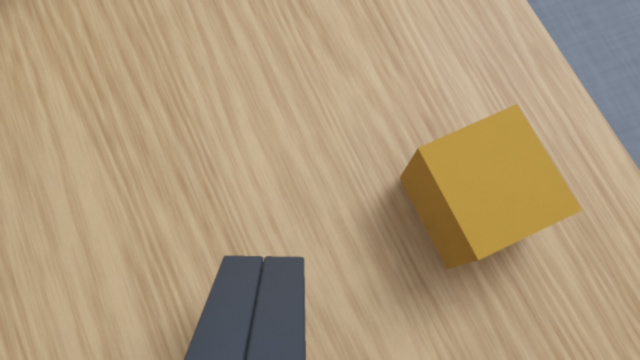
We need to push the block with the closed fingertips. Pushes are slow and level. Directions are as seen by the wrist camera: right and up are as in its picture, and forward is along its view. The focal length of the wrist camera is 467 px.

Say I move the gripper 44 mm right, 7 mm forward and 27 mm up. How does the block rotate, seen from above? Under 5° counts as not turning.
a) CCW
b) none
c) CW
c

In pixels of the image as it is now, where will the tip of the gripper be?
[452, 175]

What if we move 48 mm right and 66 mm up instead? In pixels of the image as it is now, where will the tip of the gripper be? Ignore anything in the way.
[479, 1]

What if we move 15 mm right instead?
[330, 292]

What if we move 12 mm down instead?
[265, 347]

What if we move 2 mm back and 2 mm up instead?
[265, 284]

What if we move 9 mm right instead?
[304, 292]
